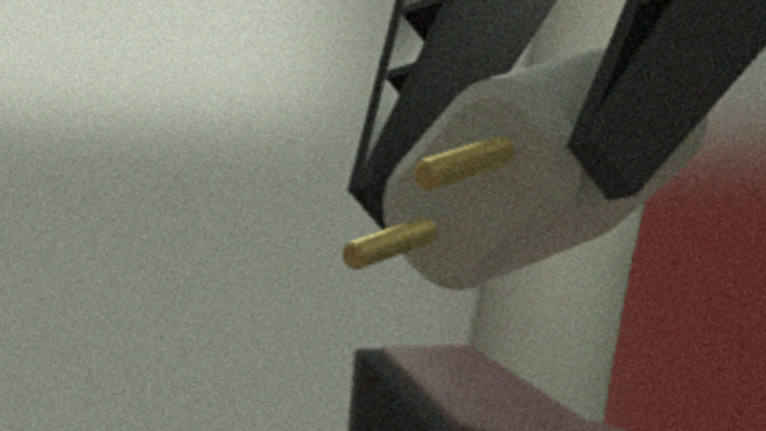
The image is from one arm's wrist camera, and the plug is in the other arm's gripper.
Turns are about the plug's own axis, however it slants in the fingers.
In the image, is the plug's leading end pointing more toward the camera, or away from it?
Toward
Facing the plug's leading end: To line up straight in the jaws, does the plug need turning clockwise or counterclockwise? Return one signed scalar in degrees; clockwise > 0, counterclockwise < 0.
+31
